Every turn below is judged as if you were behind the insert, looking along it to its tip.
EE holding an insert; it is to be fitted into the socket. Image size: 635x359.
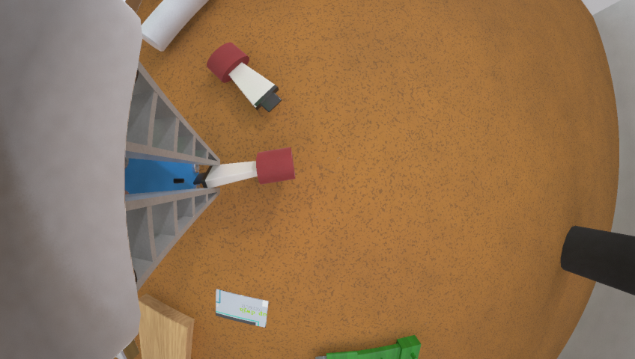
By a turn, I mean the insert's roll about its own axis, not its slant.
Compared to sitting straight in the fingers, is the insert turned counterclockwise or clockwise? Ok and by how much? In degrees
counterclockwise, 30°
